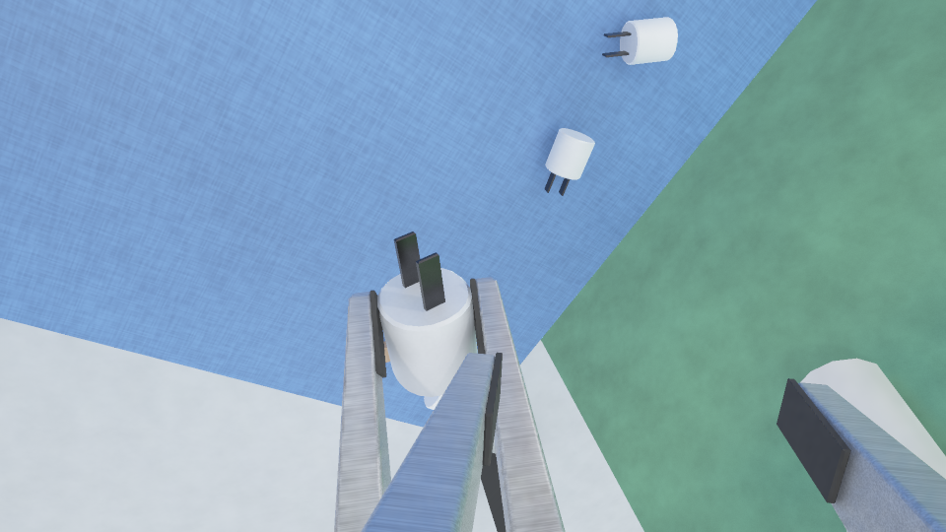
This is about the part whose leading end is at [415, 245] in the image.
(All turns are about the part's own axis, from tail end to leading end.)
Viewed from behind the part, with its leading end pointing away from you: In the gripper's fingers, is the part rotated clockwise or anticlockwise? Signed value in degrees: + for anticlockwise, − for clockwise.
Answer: -27.0
